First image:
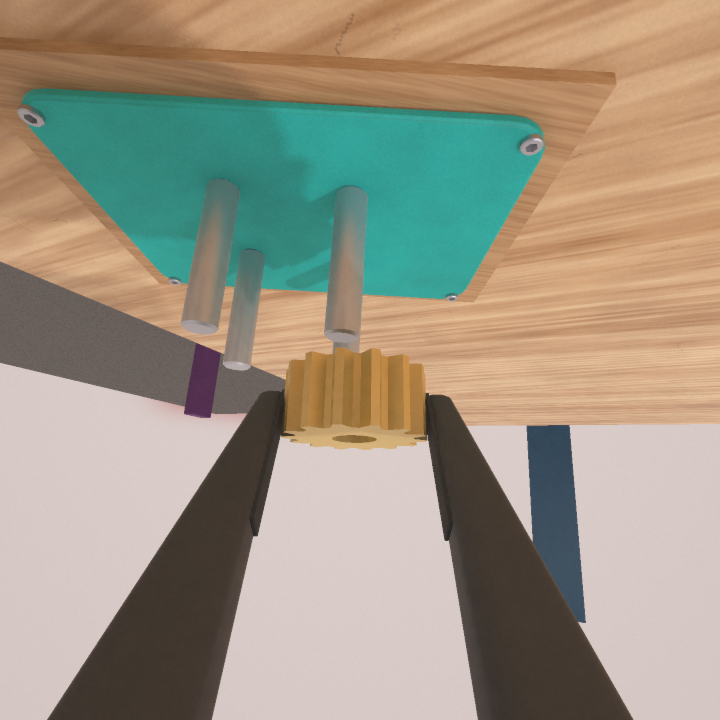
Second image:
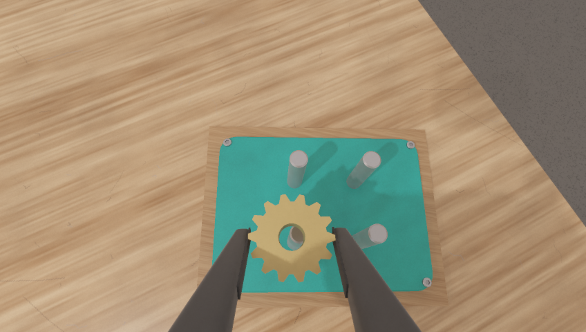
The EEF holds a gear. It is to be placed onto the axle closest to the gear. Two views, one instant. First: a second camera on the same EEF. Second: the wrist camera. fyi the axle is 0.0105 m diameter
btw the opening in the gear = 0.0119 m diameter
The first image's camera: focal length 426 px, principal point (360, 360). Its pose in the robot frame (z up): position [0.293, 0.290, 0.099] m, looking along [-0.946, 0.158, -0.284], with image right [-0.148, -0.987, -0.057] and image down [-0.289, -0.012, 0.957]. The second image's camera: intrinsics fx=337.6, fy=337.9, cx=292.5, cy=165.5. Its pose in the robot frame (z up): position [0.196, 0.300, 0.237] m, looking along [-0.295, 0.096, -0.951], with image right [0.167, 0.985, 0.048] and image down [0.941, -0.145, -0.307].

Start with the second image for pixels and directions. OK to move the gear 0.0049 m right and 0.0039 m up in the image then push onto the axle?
No. Swing the gear's tail end 3.7° up in the image, pivoting on its leading end. Then make that move, and push it straight on.
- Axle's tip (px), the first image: (341, 337)
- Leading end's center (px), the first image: (356, 372)
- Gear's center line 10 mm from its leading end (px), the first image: (355, 408)
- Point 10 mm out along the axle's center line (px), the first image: (339, 370)
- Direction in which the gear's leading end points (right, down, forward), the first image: [0.02, -0.94, 0.34]
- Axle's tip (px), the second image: (299, 233)
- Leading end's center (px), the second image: (291, 238)
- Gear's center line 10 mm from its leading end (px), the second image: (291, 237)
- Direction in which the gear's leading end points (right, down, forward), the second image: [-0.01, 0.25, 0.97]
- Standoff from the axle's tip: 0.0114 m
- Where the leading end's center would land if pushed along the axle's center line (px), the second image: (290, 240)
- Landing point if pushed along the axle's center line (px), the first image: (358, 334)
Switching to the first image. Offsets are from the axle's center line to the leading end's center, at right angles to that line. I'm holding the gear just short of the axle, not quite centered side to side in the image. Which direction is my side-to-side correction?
Leftward.
